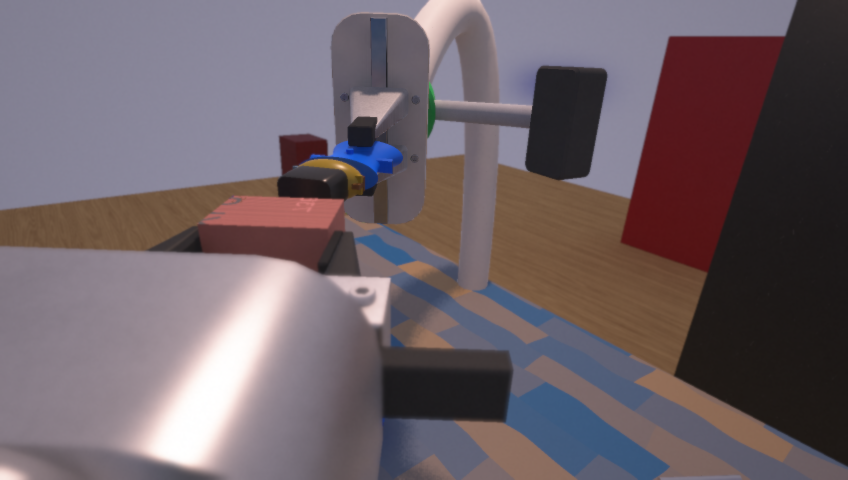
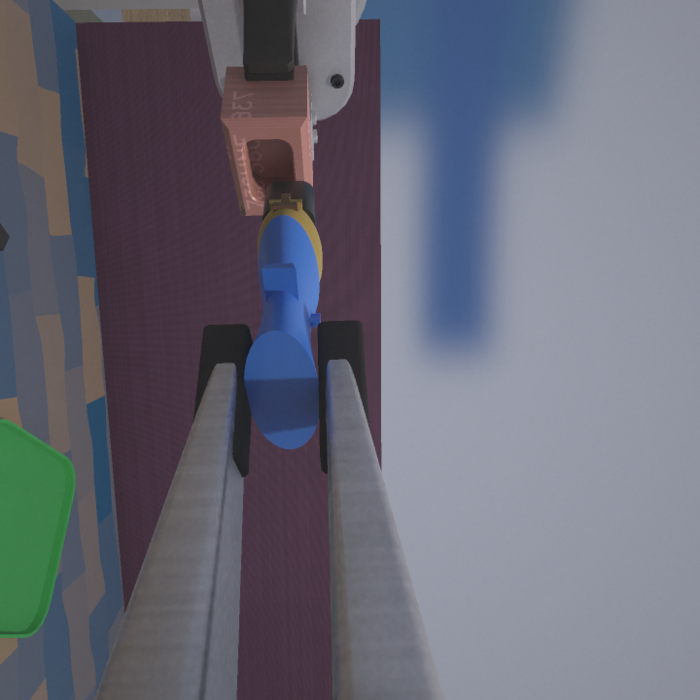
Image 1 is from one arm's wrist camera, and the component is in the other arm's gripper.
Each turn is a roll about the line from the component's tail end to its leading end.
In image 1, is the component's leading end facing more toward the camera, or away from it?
toward
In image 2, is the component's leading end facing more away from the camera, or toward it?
away
